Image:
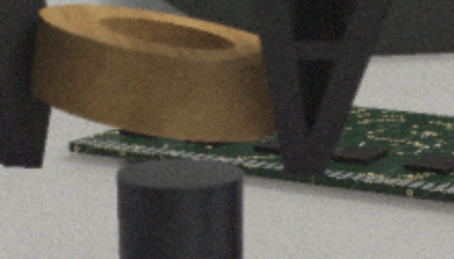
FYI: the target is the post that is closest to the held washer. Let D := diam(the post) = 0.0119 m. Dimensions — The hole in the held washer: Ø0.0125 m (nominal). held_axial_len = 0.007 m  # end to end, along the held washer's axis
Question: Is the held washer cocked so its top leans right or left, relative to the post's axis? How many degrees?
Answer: 10 deg right
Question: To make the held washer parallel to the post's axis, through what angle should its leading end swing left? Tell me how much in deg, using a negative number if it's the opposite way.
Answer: -10
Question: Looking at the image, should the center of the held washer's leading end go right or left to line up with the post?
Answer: Right
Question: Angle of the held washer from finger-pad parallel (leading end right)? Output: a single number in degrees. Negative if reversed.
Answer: -11
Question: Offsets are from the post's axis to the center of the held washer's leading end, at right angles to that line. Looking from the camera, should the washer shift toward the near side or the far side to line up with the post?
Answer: Far side
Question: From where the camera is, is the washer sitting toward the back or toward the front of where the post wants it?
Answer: front
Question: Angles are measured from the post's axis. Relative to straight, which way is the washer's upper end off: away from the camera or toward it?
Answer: Its upper end is off toward the camera.
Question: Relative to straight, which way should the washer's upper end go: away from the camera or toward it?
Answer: Its upper end should go away from the camera.
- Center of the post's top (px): (180, 172)
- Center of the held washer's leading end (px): (154, 106)
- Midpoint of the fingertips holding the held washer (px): (169, 108)
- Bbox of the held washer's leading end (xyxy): [29, 75, 276, 143]
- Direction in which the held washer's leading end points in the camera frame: [-0.18, 0.94, 0.27]
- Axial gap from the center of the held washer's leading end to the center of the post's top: 6.7 mm
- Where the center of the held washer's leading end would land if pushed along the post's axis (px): (156, 178)
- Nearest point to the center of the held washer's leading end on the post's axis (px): (178, 102)
